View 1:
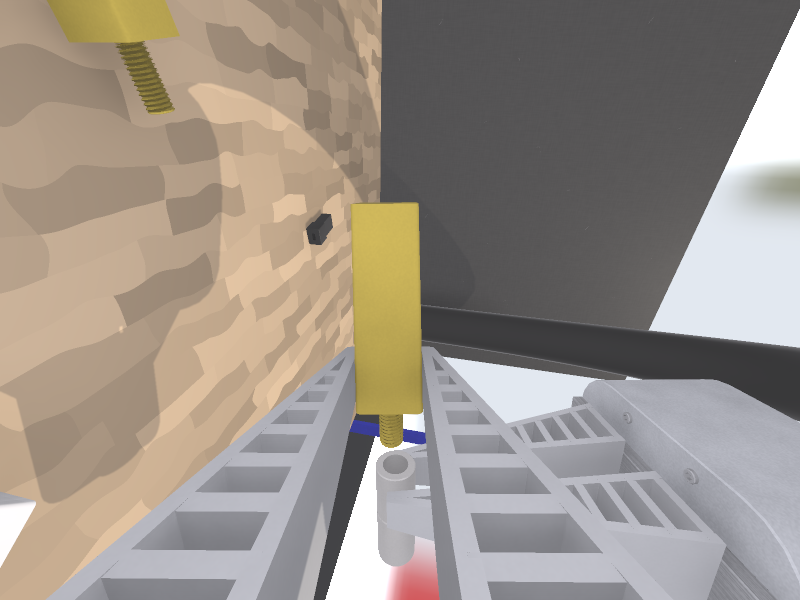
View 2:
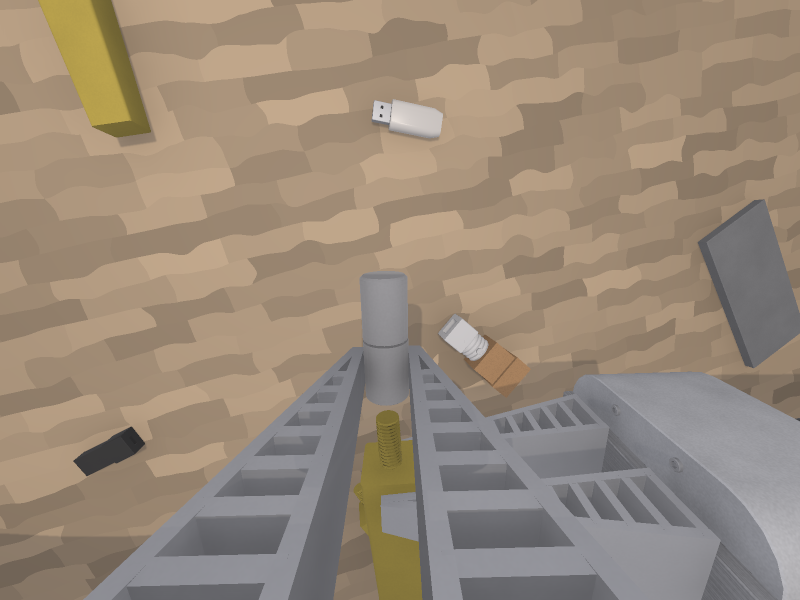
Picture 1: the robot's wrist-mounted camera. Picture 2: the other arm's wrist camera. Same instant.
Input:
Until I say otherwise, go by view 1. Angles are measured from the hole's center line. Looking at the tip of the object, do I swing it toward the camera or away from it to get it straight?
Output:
Toward
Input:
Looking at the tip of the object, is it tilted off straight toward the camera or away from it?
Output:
Away
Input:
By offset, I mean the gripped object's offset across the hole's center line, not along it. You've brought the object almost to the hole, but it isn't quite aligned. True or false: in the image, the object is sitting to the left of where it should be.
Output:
True
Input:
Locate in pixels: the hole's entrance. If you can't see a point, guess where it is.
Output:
[395, 464]
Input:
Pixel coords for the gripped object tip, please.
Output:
[391, 439]
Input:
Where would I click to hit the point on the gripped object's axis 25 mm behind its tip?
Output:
[390, 388]
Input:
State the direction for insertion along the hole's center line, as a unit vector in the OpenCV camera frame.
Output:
[0.00, 0.96, 0.27]
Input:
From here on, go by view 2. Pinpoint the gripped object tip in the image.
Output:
[387, 416]
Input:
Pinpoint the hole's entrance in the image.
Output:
[387, 393]
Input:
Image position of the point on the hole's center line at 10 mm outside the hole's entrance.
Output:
[388, 415]
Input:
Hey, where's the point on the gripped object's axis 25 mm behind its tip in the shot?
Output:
[391, 465]
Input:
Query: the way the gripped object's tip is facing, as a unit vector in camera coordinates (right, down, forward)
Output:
[-0.06, -0.96, -0.28]
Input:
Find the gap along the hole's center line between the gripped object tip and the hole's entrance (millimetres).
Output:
11.9
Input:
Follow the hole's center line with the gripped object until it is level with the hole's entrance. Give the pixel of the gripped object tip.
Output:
[386, 391]
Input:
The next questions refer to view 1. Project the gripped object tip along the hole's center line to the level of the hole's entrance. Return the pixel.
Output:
[391, 463]
